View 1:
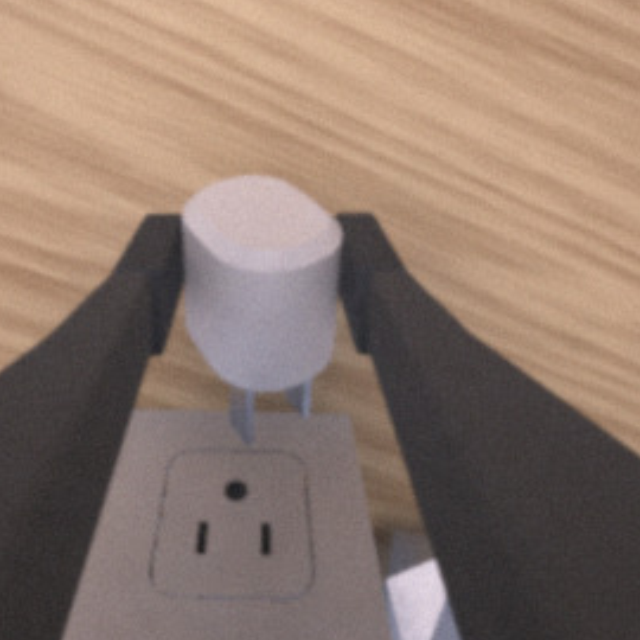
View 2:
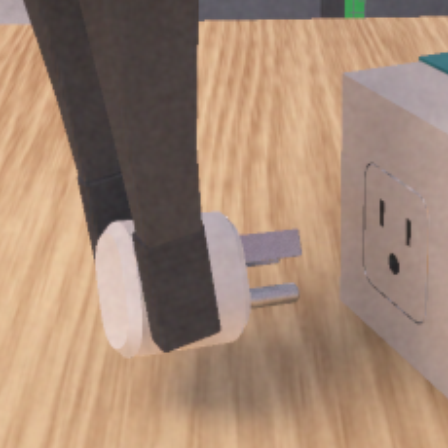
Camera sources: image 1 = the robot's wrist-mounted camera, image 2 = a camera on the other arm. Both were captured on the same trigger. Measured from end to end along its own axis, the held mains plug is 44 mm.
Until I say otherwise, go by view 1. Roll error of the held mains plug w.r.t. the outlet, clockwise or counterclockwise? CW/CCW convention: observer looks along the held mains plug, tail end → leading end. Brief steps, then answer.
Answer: Across its leading end, its midline runs from (225, 416) to (286, 387)
Matched to the outlet, that would run from (221, 401) to (291, 402)
So it's rolled about 31° counterclockwise
So: Counterclockwise
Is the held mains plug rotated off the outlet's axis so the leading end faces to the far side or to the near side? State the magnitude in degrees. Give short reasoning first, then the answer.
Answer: If it were straight, the held mains plug would be seen about 49° from end-on
It's seen about 43° from end-on
Its tail end leans 49 - 43 = 6° to the near side, so its leading end points to the far side
So: Far side, 6 degrees
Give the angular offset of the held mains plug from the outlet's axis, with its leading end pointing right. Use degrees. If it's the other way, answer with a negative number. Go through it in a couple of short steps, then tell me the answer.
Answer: Leading end at (256, 401)
30 mm back along its center line: (259, 277)
If it were straight, that would be at (261, 268)
The difference has a component of 2.4 px left
At about 5.38 px/mm, that's 2.4 / 5.38 = 0.4 mm
Its tail end leans asin(0.4 / 30) = 1° that way, so its leading end points right
So: +1
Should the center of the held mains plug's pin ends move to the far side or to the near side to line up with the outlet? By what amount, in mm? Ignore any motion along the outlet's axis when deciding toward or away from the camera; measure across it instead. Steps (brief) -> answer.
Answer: View 1: leading end at (256, 401), outlet at (234, 515)
View 2: leading end at (291, 267), outlet at (394, 242)
Let g be the gap along the axis, d the offset away from view 1's camera, and s the offset to the right in view 1
s ≈ 3.6 mm
In view 1 it looks 19.0 mm out along the axis: 0.65 g + 0.76 d - 0.01 s = 19.0
In view 2 it looks 0.7 mm across the axis (down is positive): 0.88 d - 0.48 s = 0.7
Solving: g = 26.1 mm, d = 2.8 mm
So: Near side, 2.8 mm
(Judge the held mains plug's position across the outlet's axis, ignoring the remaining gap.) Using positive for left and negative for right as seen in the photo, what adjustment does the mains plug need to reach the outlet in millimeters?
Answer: +3.6 mm
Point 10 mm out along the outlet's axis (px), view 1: (236, 476)
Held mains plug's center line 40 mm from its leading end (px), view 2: (130, 288)
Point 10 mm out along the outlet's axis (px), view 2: (358, 250)
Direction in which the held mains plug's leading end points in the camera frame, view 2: [0.88, -0.07, 0.46]
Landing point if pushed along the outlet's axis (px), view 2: (386, 246)
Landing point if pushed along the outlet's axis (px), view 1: (252, 503)
